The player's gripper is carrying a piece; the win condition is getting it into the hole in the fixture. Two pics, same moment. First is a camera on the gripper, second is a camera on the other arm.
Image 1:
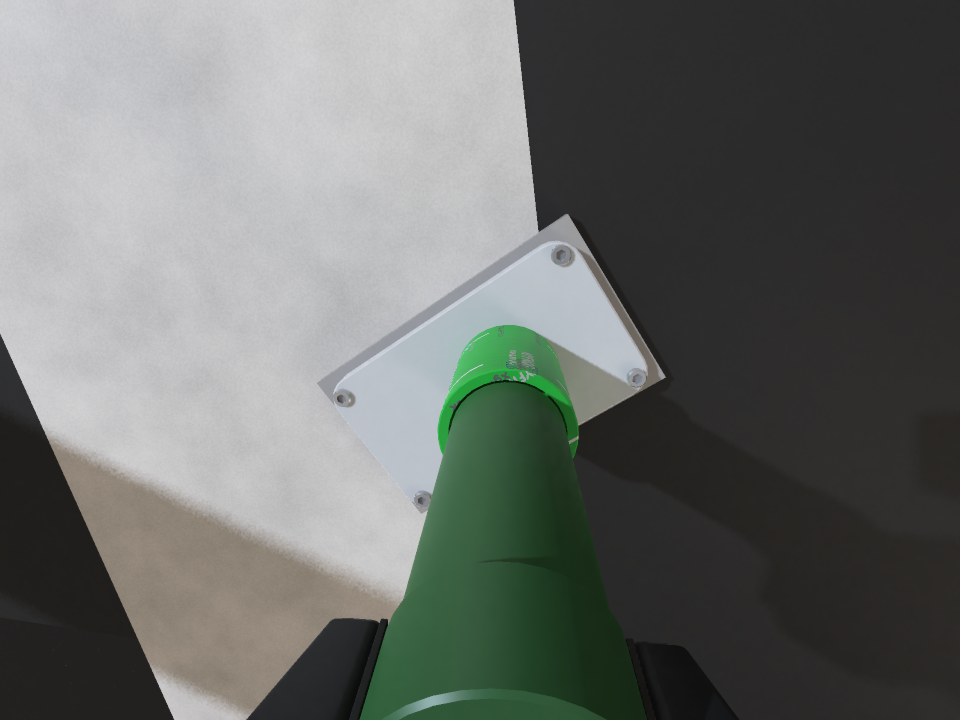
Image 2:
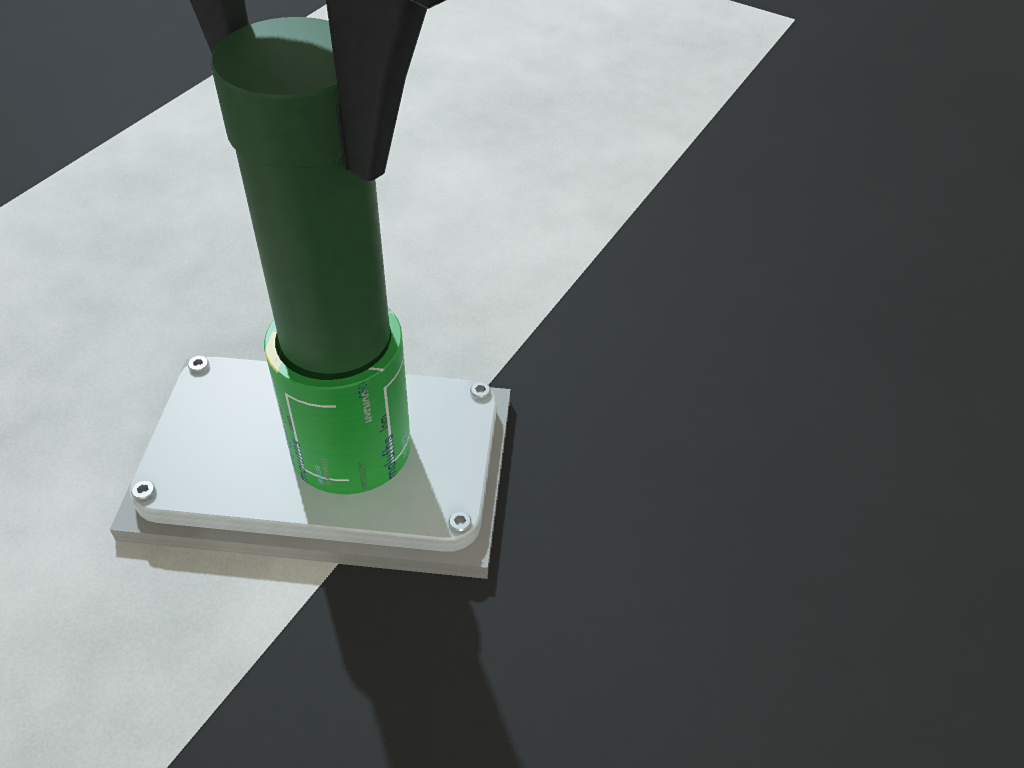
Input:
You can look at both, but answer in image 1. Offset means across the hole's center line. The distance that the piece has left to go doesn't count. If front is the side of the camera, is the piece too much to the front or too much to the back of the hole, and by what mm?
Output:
Too much to the front, 1 mm.
